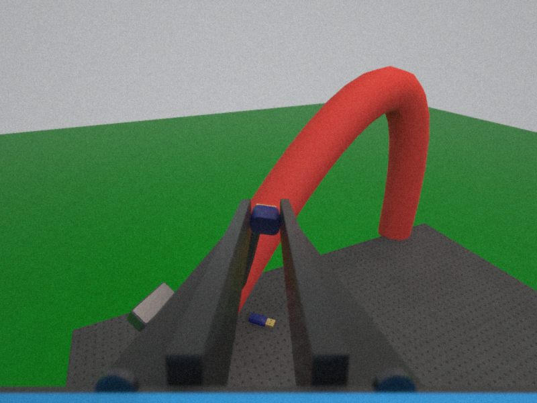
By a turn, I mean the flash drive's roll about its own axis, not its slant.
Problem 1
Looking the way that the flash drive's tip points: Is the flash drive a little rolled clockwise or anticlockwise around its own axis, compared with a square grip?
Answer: Clockwise

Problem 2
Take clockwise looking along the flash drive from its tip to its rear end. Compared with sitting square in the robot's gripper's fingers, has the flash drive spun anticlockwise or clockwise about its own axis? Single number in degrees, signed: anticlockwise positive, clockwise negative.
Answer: +8

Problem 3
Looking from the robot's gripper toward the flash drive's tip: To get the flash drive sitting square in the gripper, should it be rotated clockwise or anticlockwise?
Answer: Anticlockwise
